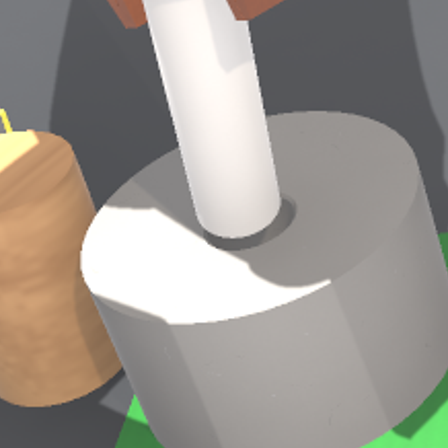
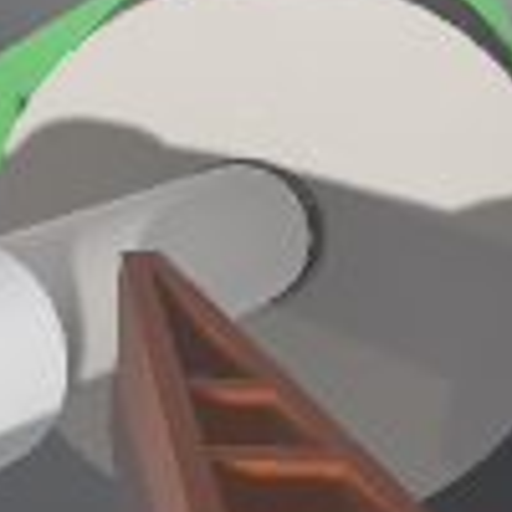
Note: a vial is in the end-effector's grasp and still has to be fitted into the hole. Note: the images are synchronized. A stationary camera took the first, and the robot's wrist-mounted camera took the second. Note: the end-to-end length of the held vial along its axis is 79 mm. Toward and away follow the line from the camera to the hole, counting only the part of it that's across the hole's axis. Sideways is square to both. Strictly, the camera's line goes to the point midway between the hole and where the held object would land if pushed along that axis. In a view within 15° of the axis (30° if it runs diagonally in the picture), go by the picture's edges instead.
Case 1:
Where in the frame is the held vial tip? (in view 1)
[239, 208]
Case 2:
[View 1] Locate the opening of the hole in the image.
[250, 220]
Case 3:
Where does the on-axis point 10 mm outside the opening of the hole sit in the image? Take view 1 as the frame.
[235, 178]
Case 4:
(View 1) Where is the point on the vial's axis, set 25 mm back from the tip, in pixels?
[219, 119]
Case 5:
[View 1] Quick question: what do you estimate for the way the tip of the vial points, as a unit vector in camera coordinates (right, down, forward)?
[-0.02, 0.71, 0.71]
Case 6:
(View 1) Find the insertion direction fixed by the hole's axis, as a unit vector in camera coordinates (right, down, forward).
[0.17, 0.84, 0.51]
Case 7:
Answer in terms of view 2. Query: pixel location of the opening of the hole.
[245, 236]
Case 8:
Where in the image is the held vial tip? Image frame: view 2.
[243, 233]
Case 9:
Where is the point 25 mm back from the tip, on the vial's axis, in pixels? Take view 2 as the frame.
[155, 270]
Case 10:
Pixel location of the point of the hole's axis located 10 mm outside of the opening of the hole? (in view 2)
[238, 261]
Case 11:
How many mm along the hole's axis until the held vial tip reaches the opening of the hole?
3.9 mm
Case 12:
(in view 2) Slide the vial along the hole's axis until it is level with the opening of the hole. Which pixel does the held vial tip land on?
[245, 224]
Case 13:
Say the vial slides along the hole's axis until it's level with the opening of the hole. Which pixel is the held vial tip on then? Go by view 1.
[244, 224]
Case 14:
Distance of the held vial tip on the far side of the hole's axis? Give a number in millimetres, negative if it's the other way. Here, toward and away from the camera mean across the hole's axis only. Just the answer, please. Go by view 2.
-1.4
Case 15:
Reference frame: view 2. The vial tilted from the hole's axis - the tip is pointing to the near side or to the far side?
far side
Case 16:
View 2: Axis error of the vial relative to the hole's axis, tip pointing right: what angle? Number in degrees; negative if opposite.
+17
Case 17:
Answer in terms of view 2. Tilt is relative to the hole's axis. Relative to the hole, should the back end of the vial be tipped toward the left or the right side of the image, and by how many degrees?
Toward the right side, 17 degrees
